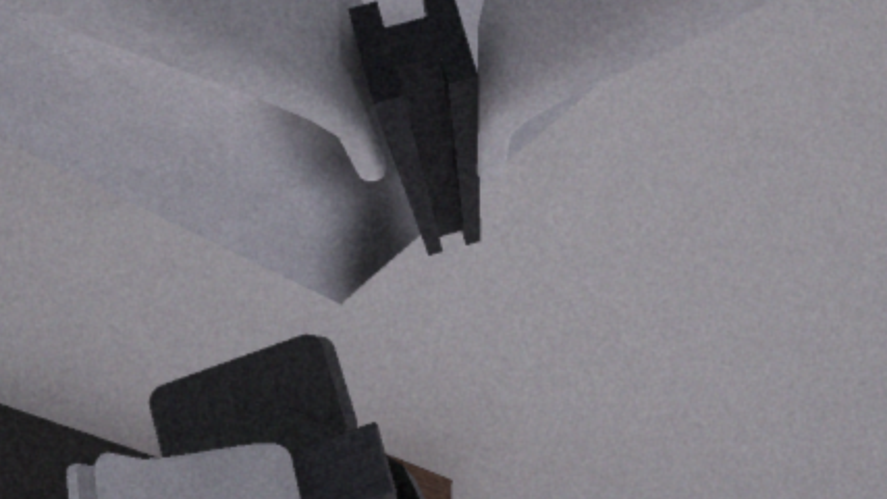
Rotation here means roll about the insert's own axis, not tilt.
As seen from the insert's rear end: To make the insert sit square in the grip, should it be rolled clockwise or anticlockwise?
Clockwise

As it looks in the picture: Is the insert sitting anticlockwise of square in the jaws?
Yes

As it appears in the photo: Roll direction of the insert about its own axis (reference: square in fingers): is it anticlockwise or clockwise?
Anticlockwise

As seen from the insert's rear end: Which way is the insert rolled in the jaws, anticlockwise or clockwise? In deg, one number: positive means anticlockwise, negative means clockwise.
16

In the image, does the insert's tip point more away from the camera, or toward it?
Away
